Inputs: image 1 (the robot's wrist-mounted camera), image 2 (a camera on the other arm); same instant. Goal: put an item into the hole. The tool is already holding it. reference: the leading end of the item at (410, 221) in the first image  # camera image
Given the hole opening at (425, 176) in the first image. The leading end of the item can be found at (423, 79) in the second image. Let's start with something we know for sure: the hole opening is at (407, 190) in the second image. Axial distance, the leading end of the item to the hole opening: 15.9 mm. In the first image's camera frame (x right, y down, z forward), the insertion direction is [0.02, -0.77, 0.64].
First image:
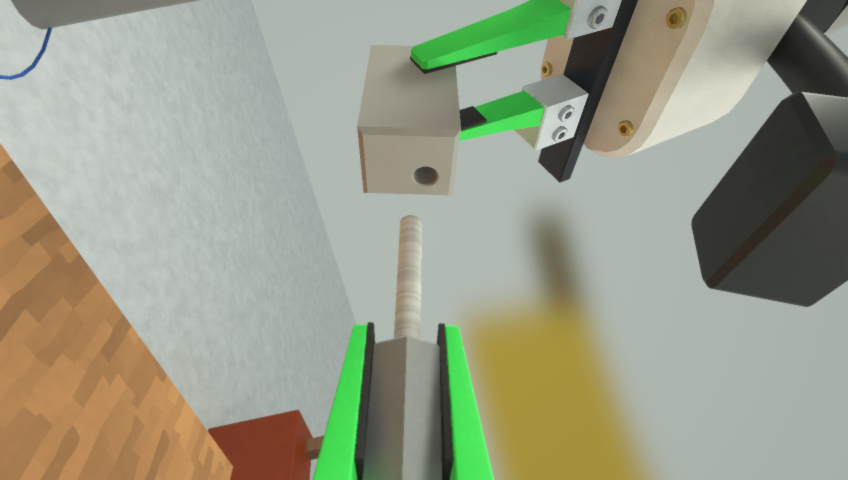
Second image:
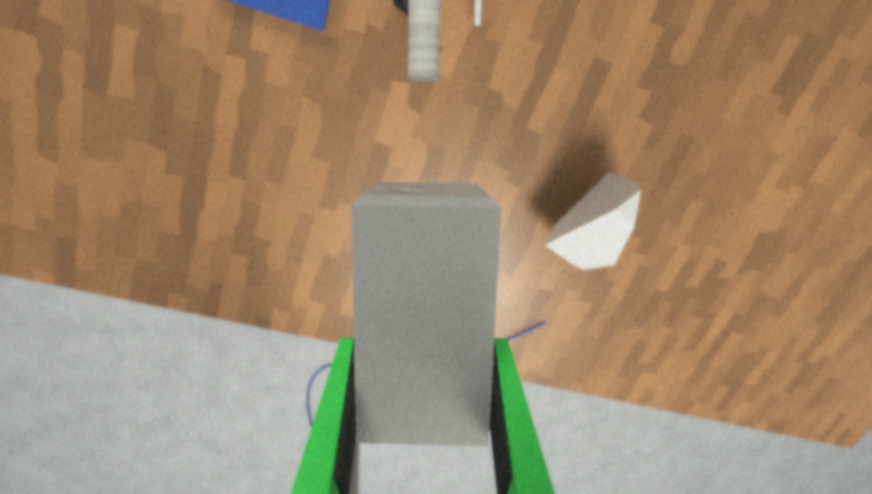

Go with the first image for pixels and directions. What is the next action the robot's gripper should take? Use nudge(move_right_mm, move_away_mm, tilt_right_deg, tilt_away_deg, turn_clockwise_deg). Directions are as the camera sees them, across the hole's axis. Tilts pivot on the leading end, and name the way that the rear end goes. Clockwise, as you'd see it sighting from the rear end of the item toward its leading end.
nudge(3.0, 2.0, 0, 0, 0)
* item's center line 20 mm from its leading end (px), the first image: (408, 305)
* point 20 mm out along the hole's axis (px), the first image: (425, 243)
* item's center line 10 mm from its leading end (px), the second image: (424, 4)
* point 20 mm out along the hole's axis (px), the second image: (408, 44)
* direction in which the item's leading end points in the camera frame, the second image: [-0.02, 0.98, 0.22]
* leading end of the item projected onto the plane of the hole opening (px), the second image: (421, 189)
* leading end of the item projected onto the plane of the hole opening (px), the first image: (412, 169)
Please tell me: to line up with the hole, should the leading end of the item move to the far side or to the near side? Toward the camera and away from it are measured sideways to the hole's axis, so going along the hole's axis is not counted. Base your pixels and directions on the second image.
near side
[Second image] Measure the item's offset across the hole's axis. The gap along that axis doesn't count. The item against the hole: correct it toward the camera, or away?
toward the camera
